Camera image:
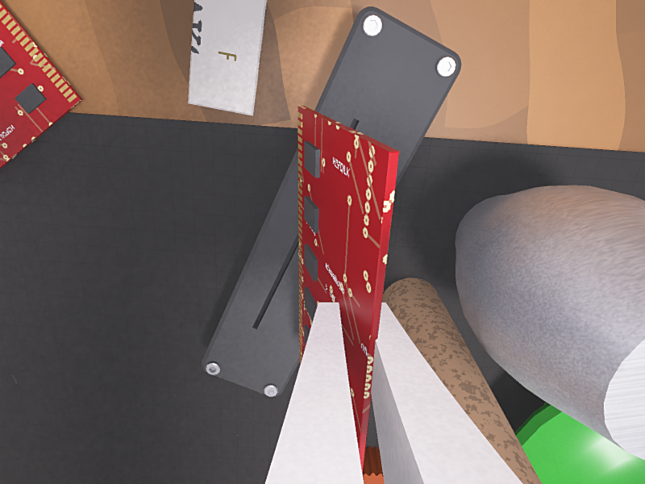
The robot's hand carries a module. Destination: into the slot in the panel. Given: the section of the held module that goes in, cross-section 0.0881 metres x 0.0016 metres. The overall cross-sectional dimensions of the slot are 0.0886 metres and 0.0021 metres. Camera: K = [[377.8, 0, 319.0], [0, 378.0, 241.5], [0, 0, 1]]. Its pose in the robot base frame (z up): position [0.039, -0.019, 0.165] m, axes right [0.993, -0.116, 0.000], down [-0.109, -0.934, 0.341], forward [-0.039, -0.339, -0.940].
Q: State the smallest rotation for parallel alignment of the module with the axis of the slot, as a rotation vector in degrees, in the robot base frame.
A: [-9, -17, 0]
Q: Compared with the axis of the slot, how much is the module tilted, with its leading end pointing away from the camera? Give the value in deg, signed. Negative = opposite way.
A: -5
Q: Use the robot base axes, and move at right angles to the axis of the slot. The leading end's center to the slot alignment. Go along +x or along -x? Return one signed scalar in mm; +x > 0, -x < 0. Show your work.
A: Move right ≈ -1.1 mm, along [0.97, -0.25, 0.00]
Move farther from the camera ≈ 0.7 mm, along [-0.25, -0.97, 0.00]
x: -1.1 × 0.97 + 0.7 × -0.25 = -1.2 mm
Final answer: -1.2
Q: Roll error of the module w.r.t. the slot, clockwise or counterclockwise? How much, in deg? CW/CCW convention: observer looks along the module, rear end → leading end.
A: counterclockwise, 26°
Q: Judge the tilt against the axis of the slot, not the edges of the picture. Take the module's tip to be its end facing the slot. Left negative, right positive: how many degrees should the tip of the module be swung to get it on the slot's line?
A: 19°
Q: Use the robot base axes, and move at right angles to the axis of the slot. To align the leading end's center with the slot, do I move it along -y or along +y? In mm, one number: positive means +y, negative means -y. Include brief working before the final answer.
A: Move right ≈ -1.1 mm, along [0.97, -0.25, 0.00]
Move farther from the camera ≈ 0.7 mm, along [-0.25, -0.97, 0.00]
y: -1.1 × -0.25 + 0.7 × -0.97 = -0.4 mm
Final answer: -0.4
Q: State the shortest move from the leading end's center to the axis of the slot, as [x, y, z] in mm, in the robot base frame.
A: [-1.3, -0.4, 0.0]
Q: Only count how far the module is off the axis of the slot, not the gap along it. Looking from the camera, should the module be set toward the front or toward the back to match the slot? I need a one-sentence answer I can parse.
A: It should be set toward the back.
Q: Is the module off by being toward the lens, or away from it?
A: Toward the lens, 0.7 mm.
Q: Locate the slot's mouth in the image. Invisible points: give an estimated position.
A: (300,234)
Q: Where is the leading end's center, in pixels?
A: (301,255)
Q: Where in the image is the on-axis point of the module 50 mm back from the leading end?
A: (368,374)
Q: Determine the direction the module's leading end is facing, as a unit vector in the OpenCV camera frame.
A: [-0.31, -0.44, 0.85]
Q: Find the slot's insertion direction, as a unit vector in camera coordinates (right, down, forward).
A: [0.00, -0.34, 0.94]
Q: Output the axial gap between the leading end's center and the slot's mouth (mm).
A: 22.4 mm
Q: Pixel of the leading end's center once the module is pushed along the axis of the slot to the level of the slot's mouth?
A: (303,232)
